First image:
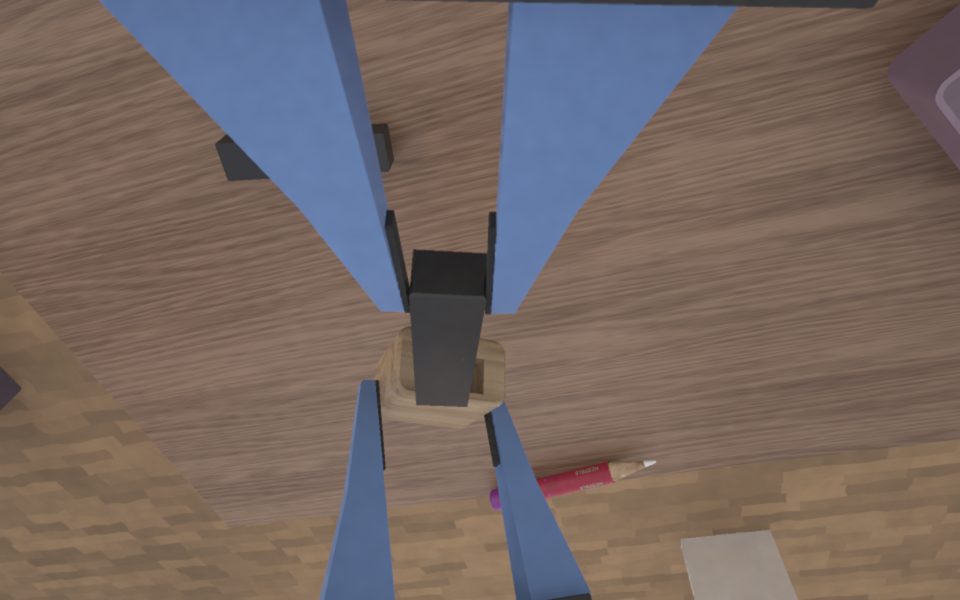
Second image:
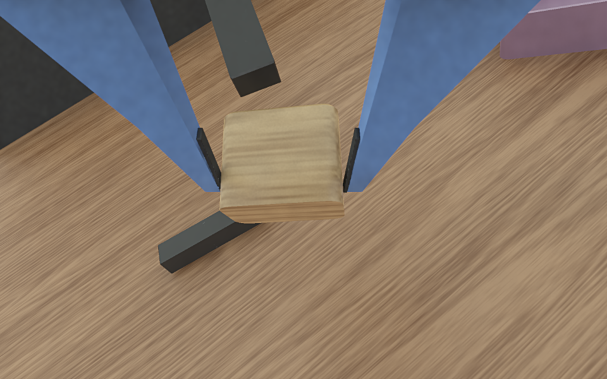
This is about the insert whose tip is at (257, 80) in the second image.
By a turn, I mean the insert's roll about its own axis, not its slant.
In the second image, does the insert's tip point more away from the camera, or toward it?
toward

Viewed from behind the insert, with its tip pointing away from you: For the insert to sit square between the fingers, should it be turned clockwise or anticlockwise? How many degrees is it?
clockwise, 0.1°
